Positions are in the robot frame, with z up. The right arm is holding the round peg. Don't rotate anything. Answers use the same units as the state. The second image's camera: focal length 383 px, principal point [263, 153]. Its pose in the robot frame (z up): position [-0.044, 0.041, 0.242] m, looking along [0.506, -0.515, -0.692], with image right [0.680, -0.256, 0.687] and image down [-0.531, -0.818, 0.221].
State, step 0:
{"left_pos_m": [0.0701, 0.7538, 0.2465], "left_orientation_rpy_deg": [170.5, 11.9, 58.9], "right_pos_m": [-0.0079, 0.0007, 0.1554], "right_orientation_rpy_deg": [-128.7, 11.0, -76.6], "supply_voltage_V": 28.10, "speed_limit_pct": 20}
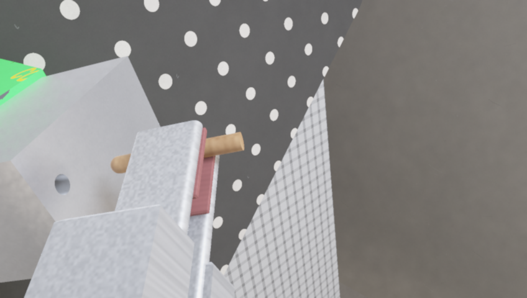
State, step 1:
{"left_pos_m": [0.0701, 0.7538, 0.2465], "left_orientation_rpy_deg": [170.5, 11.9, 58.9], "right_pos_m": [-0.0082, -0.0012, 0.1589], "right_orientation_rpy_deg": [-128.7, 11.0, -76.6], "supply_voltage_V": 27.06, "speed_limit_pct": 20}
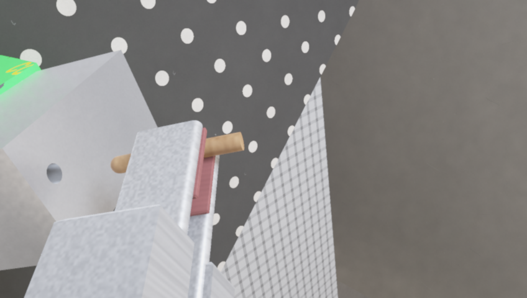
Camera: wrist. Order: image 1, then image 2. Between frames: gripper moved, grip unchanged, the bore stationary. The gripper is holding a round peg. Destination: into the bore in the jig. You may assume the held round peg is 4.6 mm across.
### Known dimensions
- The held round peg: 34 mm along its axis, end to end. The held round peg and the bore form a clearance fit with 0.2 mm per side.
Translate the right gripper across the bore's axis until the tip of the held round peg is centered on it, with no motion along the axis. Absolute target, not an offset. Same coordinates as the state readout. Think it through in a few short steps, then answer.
Now at [-0.0082, -0.0012, 0.1589]
Move by [-0.0045, 0.0043, 0.0038]
x: -0.0082 - 0.0045 = -0.0127
y: -0.0012 + 0.0043 = 0.0031
z: 0.1589 + 0.0038 = 0.1627
Final answer: [-0.0127, 0.0031, 0.1627]

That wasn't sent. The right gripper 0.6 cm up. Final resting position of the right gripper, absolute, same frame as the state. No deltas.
[-0.0082, -0.0012, 0.1649]
